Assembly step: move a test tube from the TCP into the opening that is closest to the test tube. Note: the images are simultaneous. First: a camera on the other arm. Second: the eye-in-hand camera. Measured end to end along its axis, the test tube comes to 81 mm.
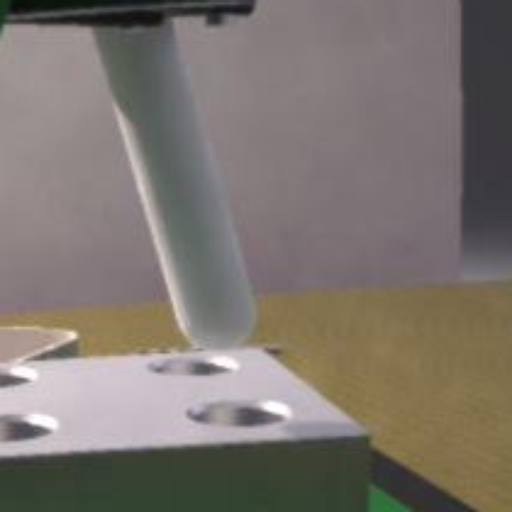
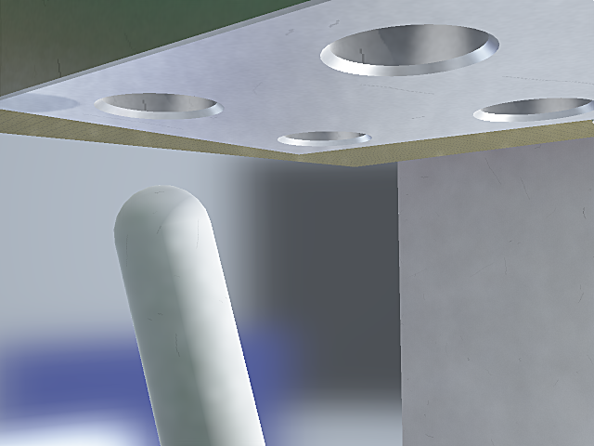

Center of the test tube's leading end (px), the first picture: (226, 349)
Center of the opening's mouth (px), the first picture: (239, 413)
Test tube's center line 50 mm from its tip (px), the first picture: (144, 65)
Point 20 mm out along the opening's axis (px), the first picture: (238, 300)
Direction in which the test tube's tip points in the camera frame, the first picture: [0.29, 0.92, 0.25]
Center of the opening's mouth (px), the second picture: (160, 107)
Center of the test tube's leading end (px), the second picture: (152, 188)
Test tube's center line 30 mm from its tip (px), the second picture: (203, 400)
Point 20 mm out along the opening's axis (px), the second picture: (161, 242)
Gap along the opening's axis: 12.3 mm
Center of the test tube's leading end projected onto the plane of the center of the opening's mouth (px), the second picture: (152, 100)
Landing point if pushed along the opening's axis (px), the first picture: (227, 419)

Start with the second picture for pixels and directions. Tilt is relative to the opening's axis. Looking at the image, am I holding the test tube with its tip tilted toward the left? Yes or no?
Yes

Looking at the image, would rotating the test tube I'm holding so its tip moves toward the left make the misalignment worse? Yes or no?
Yes

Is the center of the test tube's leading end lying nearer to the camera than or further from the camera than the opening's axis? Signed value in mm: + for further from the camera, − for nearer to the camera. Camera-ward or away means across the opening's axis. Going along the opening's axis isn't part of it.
-4.8

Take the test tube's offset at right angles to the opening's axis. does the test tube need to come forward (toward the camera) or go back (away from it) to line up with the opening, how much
back, 4.8 mm

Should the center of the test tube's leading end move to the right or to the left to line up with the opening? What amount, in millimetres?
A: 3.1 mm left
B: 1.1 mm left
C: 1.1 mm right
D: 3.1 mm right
C

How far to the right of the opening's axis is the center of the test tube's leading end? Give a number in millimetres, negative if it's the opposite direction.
-1.1

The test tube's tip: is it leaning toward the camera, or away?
away

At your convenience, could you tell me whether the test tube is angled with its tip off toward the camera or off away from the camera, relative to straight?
Away

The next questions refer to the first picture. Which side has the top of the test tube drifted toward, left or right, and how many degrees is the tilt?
Left, 14.7°

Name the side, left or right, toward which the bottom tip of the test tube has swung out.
right
